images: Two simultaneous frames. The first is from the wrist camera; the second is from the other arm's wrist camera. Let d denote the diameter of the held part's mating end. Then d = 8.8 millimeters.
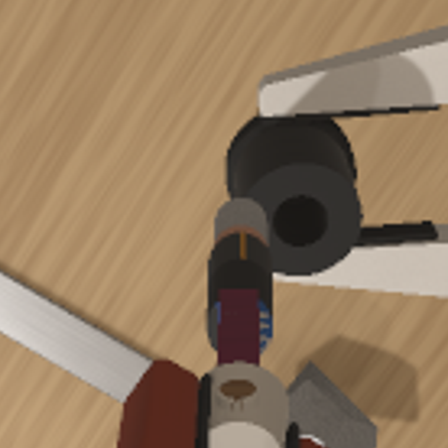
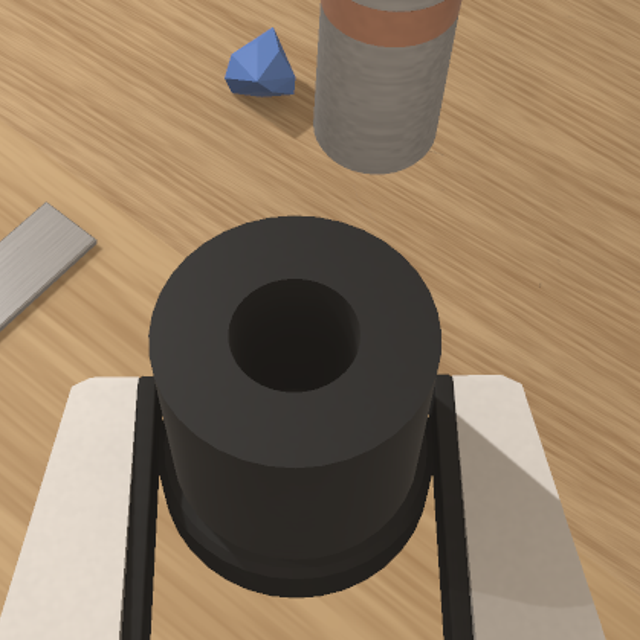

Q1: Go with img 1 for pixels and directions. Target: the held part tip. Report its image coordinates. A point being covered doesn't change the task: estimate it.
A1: (240, 221)

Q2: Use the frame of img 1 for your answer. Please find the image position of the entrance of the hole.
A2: (300, 221)

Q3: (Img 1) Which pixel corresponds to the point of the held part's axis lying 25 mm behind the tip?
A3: (240, 286)

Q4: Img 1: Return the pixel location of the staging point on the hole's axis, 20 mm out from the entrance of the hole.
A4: (311, 272)

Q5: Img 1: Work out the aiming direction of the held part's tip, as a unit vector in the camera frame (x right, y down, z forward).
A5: [0.05, -0.45, 0.89]

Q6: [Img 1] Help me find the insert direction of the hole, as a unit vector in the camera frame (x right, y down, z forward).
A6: [0.00, -0.48, 0.88]

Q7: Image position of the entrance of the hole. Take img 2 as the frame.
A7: (294, 334)

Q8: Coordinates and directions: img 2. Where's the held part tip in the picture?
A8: (374, 130)

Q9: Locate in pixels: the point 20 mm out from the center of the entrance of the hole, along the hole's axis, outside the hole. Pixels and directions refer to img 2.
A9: (293, 167)

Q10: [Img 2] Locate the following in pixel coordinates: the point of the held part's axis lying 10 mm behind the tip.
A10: (387, 23)

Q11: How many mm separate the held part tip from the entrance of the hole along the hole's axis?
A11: 10.6 mm

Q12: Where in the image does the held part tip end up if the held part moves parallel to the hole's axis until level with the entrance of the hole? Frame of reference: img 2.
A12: (366, 217)

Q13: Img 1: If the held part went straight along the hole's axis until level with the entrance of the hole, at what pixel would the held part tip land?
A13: (238, 195)

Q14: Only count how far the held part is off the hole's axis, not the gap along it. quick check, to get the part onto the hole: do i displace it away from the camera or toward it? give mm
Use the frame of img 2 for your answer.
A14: toward the camera, 11.2 mm

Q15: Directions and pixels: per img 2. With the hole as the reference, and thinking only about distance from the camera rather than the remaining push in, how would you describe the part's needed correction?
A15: Closer to the camera

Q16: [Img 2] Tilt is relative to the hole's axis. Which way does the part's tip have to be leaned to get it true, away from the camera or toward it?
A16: Away

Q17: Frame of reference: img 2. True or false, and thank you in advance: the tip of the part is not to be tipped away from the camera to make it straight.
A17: False

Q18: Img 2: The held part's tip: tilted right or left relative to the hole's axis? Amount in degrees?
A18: 2° left

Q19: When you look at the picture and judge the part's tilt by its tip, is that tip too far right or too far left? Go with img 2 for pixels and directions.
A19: The tip is too far left.

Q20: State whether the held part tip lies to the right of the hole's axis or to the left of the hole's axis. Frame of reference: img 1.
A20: Left

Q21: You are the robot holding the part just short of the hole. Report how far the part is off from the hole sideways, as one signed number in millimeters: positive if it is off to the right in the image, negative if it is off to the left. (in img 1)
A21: -10.2 mm
